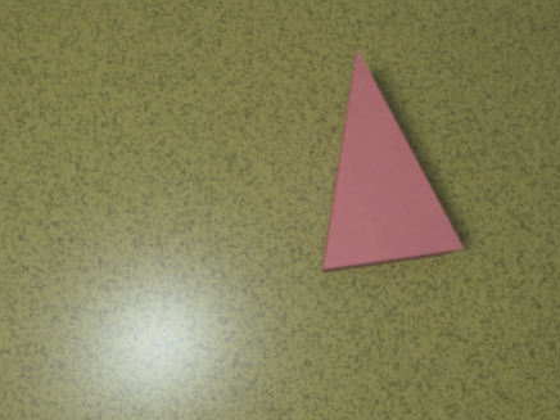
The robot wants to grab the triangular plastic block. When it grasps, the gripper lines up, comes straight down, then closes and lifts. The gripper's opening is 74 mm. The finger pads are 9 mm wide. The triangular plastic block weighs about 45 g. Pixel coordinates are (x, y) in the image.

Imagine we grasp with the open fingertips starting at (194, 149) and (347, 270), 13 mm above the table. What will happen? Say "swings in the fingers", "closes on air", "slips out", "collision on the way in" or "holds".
collision on the way in
